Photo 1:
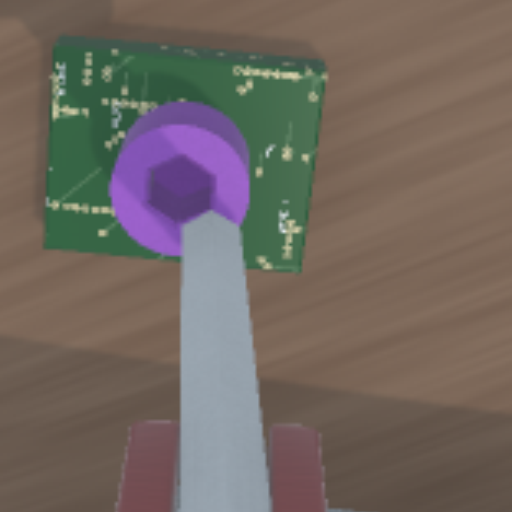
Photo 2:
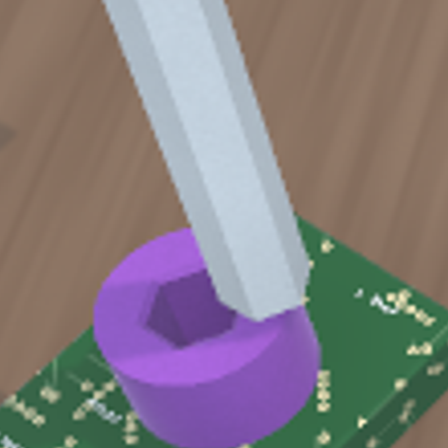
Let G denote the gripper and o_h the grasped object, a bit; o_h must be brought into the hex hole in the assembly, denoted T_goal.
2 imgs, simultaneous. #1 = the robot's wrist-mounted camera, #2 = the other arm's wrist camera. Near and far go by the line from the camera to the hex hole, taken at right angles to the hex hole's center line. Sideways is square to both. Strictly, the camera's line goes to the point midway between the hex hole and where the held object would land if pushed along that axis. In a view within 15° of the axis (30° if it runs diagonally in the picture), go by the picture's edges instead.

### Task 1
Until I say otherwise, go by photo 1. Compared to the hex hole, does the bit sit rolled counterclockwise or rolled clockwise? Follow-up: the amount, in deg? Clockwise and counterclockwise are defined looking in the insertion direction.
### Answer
Counterclockwise, 4°
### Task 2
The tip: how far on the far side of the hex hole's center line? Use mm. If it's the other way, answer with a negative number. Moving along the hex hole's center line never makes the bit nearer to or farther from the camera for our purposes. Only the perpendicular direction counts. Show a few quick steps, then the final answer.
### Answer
Photo 1: tip at (210, 239), hex hole at (179, 191)
Photo 2: tip at (267, 288), hex hole at (193, 303)
Let g be the gap along the axis, d the offset away from photo 1's camera, and s the offset to the right in photo 1
s ≈ 5.3 mm
In photo 1 it looks 6.1 mm out along the axis: 0.34 g + 0.94 d - 0.04 s = 6.1
In photo 2 it looks -1.5 mm out along the axis: 0.64 g - 0.71 d + 0.3 s = -1.5
Solving: g = 1.9 mm, d = 6.0 mm
Final answer: +6.0
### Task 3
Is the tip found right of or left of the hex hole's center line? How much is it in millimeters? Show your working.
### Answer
Tip at (210, 239), hex hole at (179, 191)
Gap along the axis ≈ 1.9 mm
Pushed straight in, it lands at (211, 234)
Its miss has a component of 36.1 px right
Scale that way ≈ 6.87 px/mm
Offset = 36.1 / 6.87 = 5.3 mm
Final answer: Right, 5.3 mm
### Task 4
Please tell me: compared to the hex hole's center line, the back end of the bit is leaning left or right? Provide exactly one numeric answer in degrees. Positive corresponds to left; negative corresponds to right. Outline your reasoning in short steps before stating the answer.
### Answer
Tip at (210, 239)
50 mm back along its center line: (219, 417)
If it were straight, that would be at (196, 417)
The difference has a component of 22.8 px right
At about 9.39 px/mm, that's 22.8 / 9.39 = 2.4 mm
Its back end leans asin(2.4 / 50) = 3° that way, so its tip points left
Final answer: -3
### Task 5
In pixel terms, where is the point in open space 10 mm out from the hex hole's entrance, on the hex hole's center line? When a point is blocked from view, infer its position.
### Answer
(175, 216)
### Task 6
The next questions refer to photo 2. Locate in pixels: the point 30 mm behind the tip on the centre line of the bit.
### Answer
(194, 84)
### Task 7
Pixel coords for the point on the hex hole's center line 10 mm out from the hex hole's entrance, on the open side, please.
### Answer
(164, 245)
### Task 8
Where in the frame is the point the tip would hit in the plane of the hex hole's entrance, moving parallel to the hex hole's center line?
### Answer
(271, 299)
